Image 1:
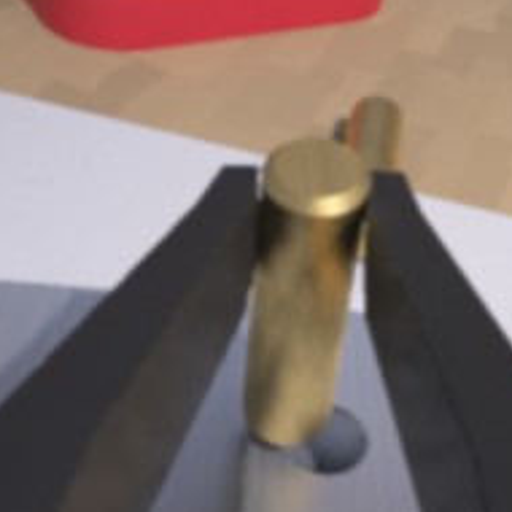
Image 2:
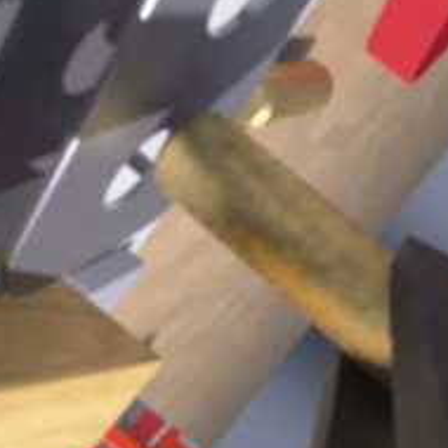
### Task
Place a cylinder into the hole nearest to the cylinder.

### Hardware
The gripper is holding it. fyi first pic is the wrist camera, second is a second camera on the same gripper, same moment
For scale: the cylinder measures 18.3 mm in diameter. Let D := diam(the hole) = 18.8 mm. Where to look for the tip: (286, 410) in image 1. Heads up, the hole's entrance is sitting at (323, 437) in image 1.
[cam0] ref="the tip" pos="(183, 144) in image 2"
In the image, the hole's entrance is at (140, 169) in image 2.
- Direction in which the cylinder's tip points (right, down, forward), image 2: [-0.76, -0.61, 0.22]
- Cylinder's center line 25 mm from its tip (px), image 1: (296, 334)
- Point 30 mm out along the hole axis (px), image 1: (346, 326)
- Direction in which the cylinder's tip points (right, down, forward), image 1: [-0.13, 0.78, 0.61]
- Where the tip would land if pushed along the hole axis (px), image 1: (284, 422)
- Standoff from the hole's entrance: 4 mm

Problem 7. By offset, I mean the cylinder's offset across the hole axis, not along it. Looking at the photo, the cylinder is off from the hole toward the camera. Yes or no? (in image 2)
Yes

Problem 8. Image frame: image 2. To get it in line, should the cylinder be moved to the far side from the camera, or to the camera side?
To the far side from the camera, 1 mm.

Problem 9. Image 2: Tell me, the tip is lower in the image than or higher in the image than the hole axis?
Higher

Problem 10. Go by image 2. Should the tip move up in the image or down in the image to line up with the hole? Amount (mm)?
9 mm down
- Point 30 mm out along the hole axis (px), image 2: (266, 269)

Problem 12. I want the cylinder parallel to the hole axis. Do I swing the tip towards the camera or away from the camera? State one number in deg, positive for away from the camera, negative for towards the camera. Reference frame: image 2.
-10
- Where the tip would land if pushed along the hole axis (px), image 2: (168, 132)
